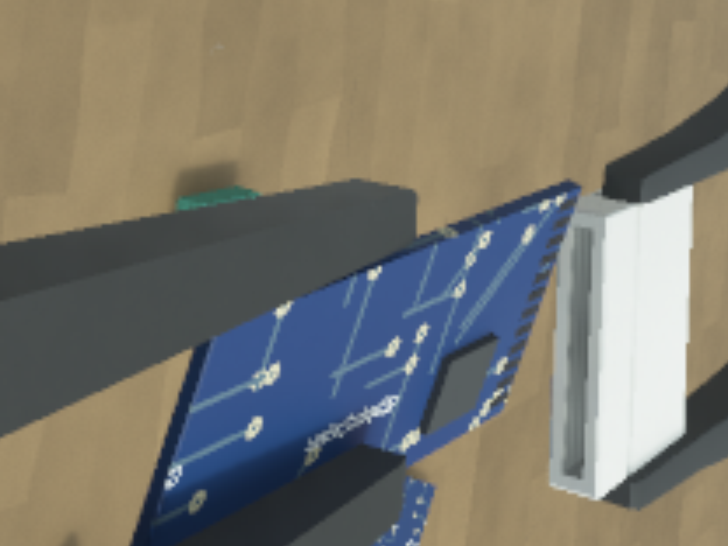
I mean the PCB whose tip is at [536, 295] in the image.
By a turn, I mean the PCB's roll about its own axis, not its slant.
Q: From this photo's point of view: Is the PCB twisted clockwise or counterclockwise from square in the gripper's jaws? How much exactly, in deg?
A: 18° clockwise

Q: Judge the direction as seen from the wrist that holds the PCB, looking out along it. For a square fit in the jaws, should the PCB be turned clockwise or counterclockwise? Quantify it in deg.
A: 18° counterclockwise

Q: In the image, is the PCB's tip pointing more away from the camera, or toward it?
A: away

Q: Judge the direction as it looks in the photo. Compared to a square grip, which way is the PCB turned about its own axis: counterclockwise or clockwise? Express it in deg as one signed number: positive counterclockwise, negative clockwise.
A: -18

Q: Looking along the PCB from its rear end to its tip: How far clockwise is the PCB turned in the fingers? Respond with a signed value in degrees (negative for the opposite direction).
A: 18
